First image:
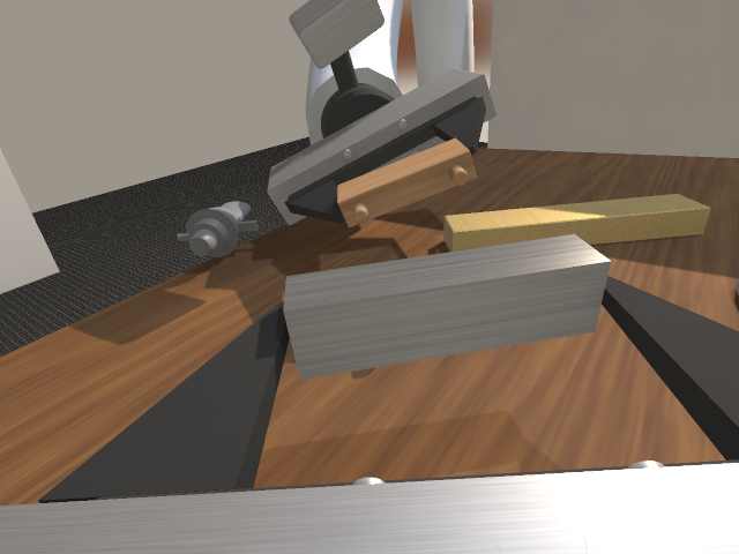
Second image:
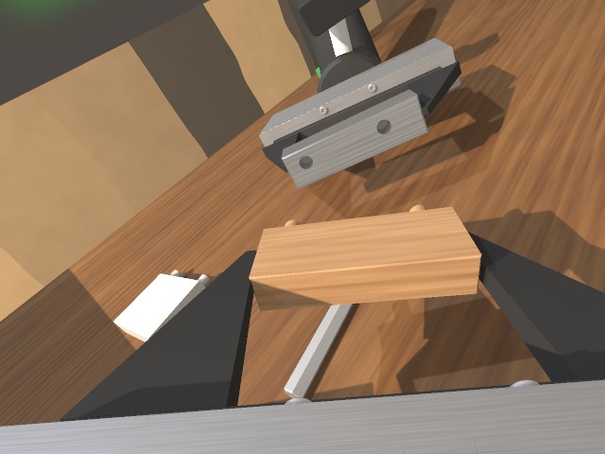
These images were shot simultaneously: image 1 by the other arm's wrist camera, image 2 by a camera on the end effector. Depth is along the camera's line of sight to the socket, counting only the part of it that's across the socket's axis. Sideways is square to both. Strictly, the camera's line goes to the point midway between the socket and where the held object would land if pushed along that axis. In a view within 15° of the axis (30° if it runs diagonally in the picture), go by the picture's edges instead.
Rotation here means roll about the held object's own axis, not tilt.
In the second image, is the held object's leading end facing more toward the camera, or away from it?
away

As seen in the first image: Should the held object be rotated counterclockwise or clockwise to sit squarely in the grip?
counterclockwise
